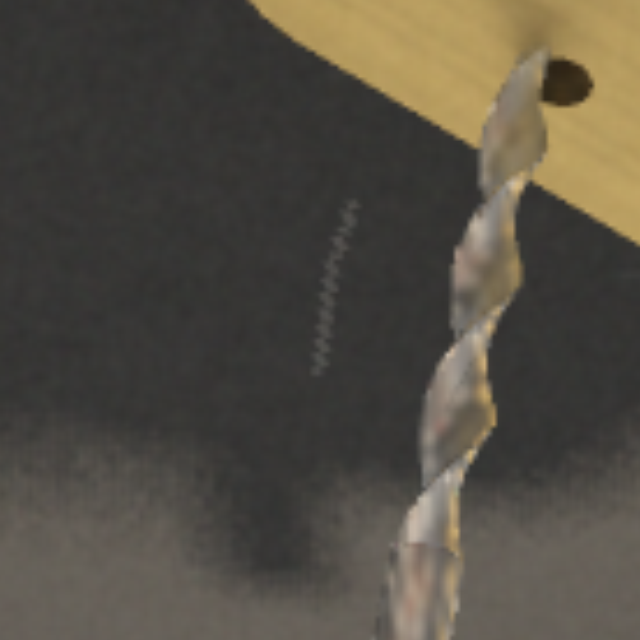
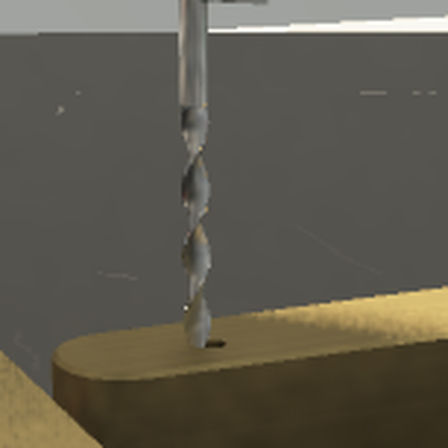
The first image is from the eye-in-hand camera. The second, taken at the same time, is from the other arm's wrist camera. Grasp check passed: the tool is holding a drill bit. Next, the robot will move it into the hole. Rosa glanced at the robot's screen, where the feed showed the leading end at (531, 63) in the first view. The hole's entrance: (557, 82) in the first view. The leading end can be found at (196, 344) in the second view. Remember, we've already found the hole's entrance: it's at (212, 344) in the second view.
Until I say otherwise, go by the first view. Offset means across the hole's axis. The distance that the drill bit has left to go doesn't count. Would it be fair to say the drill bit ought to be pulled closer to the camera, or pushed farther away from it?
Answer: pushed

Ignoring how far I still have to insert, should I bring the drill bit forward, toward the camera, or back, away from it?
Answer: I should bring it back.

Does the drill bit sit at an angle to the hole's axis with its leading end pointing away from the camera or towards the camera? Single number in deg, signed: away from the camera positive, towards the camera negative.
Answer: 0

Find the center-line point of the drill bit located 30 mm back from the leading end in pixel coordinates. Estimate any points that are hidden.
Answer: (422, 584)

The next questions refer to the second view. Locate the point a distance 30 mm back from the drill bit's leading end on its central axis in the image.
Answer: (194, 94)

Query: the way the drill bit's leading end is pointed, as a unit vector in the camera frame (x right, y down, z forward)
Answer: [0.08, 0.96, 0.28]

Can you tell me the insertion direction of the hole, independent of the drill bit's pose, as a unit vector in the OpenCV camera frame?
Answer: [0.08, 0.96, 0.28]

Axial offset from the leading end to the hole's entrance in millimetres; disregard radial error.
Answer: 0.1 mm

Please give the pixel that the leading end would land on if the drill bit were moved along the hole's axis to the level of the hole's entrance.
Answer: (196, 345)

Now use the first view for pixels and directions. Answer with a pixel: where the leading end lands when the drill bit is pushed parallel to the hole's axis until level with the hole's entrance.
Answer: (531, 60)
